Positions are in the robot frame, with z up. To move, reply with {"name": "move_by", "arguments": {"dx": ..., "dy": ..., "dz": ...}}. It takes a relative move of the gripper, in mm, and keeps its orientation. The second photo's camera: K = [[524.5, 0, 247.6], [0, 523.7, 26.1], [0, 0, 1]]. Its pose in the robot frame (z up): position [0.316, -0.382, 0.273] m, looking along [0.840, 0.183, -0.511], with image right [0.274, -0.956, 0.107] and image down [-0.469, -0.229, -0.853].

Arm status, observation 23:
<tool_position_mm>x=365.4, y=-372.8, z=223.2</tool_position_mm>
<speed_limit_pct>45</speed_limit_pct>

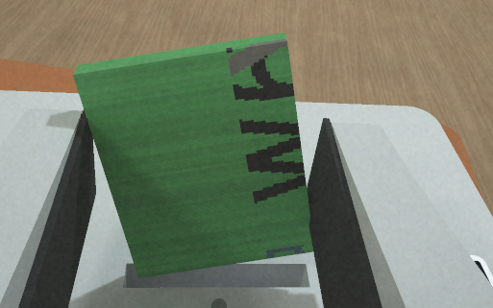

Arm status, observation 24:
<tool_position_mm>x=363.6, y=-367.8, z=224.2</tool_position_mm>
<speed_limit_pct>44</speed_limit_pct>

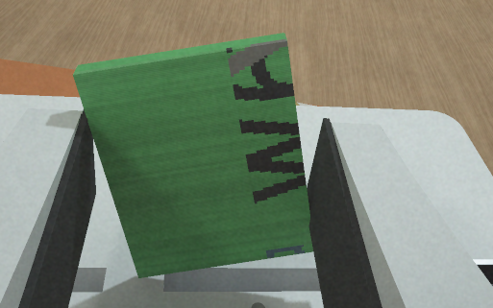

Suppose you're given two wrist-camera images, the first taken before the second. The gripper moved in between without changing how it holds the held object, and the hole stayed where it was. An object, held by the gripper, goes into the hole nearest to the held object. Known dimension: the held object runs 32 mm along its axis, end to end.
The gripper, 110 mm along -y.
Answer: {"name": "move_by", "arguments": {"dx": 0.0, "dy": -110.0, "dz": 0.0}}
